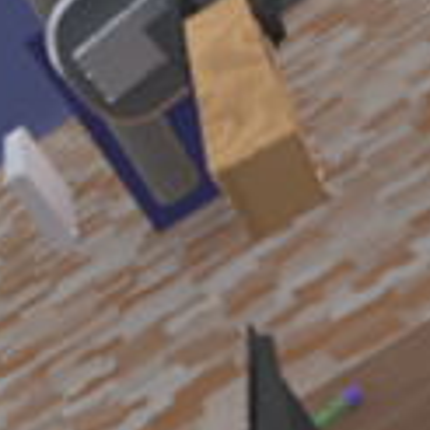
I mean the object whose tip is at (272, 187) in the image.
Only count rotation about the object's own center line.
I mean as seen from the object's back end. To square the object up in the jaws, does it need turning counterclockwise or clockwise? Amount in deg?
clockwise, 7°
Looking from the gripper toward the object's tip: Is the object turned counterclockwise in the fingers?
yes
